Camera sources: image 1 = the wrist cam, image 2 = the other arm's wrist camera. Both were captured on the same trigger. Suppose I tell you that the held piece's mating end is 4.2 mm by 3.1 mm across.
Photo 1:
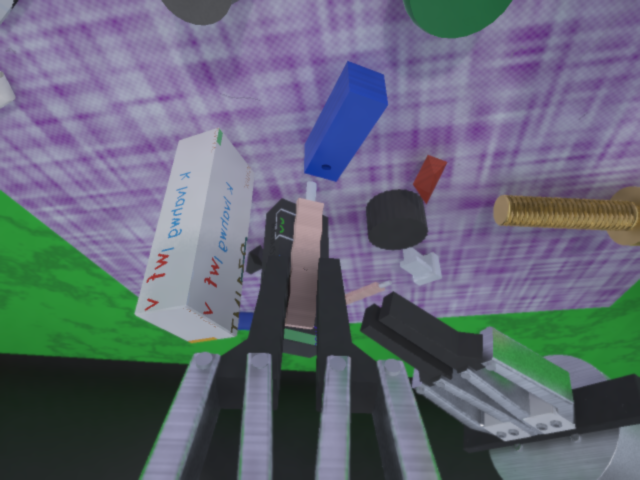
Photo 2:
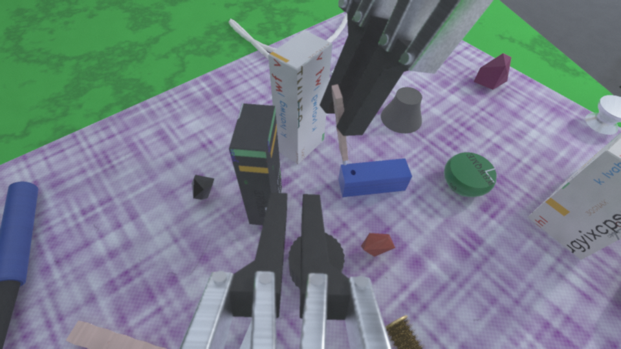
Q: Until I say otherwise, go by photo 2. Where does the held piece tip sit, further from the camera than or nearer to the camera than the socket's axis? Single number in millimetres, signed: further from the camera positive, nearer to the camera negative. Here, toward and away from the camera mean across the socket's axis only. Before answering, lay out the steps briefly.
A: Photo 2: leading end at (344, 162), socket at (353, 172)
Photo 1: leading end at (311, 183), socket at (326, 167)
Let g be the gap along the axis, d the offset away from photo 2's camera, and s the offset to the right in photo 2
s ≈ -6.8 mm
In photo 2 it looks 5.1 mm out along the axis: 0.6 g + 0.8 d + 0.02 s = 5.1
In photo 1 it looks 6.6 mm out along the axis: 0.74 g - 0.47 d - 0.48 s = 6.6
Solving: g = 5.9 mm, d = 2.1 mm
Answer: 2.1
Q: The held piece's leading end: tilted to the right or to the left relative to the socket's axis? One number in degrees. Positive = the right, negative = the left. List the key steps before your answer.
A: Leading end at (344, 162)
50 mm back along its center line: (338, 107)
If it were straight, that would be at (354, 106)
The difference has a component of 15.4 px to the left
At about 1.86 px/mm, that's 15.4 / 1.86 = 8.3 mm
Its tail end leans asin(8.3 / 50) = 10° that way, so its leading end points to the right
Answer: 10
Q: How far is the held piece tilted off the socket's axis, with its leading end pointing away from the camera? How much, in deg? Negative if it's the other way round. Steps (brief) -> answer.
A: Leading end at (344, 162)
50 mm back along its center line: (338, 107)
If it were straight, that would be at (354, 106)
The difference has a component of 3.6 px nearer to the camera
At about 1.29 px/mm, that's 3.6 / 1.29 = 2.8 mm
Its tail end leans asin(2.8 / 50) = 3° that way, so its leading end points further from the camera
Answer: 3
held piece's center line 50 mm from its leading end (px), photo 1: (301, 296)
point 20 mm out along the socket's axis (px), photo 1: (326, 204)
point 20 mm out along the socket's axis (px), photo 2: (357, 153)
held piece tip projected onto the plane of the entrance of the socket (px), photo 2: (343, 168)
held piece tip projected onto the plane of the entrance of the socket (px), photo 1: (312, 172)
